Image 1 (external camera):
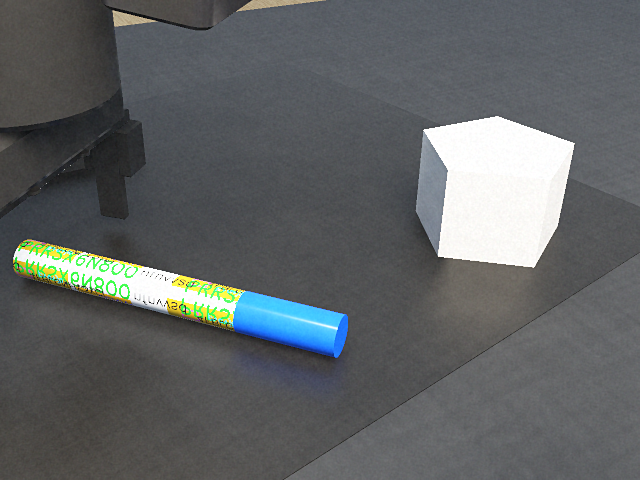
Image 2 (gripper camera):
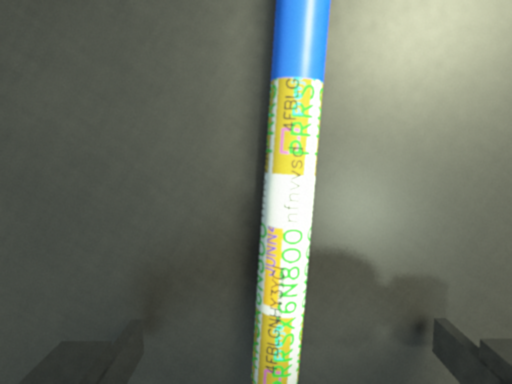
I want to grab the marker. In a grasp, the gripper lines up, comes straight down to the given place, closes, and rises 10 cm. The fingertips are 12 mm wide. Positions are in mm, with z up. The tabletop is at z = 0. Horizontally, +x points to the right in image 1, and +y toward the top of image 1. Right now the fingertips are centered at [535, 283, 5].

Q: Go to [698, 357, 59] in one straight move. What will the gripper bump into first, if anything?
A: Nothing
